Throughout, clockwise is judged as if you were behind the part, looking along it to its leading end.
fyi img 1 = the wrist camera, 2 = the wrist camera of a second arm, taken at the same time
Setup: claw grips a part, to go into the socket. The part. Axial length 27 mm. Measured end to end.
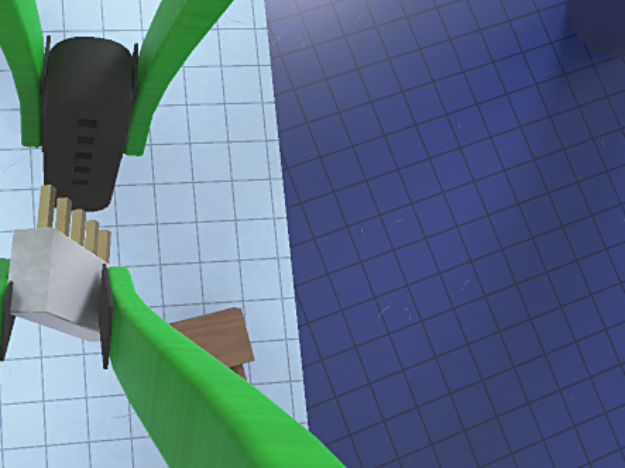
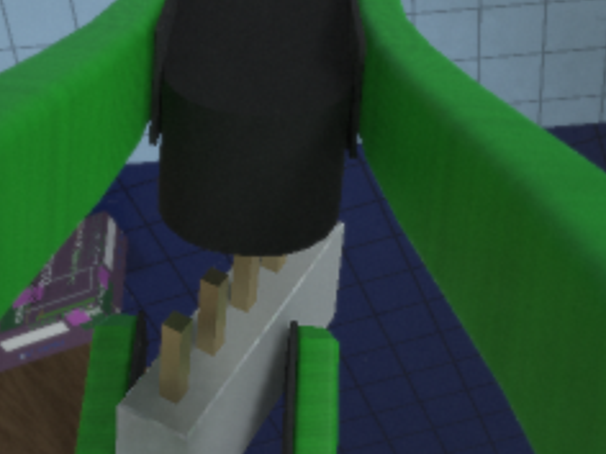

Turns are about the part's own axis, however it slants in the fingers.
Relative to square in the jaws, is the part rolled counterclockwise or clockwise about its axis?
Counterclockwise
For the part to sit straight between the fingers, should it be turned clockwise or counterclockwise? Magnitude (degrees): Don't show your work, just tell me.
26° clockwise
